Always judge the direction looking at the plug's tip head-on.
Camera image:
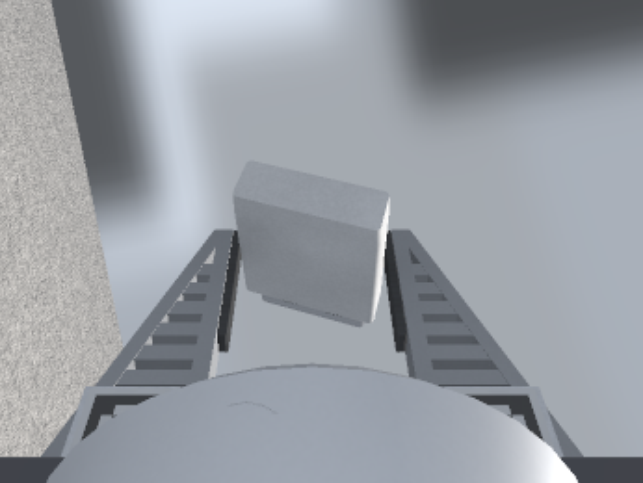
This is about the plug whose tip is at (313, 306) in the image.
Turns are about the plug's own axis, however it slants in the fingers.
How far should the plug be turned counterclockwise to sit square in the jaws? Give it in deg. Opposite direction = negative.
-17
